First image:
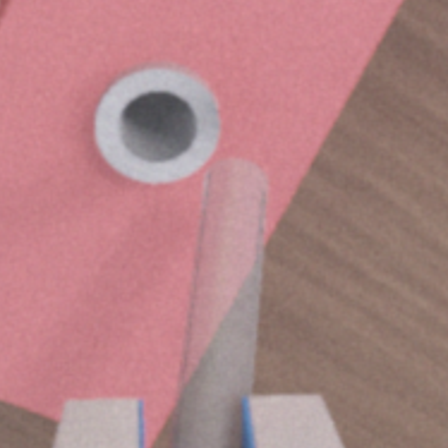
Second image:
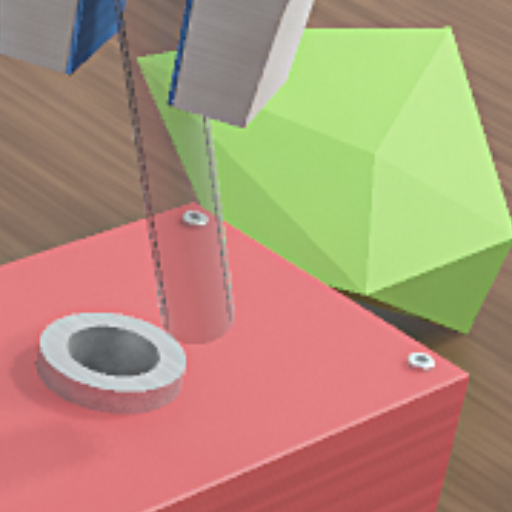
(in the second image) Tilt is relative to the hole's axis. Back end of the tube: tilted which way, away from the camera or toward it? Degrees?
Toward the camera, 17°

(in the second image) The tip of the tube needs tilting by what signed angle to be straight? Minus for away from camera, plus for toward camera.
+17°

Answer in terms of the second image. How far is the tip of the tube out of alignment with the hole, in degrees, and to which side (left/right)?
13 degrees, right

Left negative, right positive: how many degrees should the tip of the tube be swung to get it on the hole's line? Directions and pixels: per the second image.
-13°

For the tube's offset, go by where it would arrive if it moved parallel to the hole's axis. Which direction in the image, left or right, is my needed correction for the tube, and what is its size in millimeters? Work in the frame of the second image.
Left, 11 mm

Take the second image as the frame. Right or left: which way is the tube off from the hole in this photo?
It's off to the right.

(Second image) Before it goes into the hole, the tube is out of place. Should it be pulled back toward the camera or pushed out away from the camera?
Pushed out
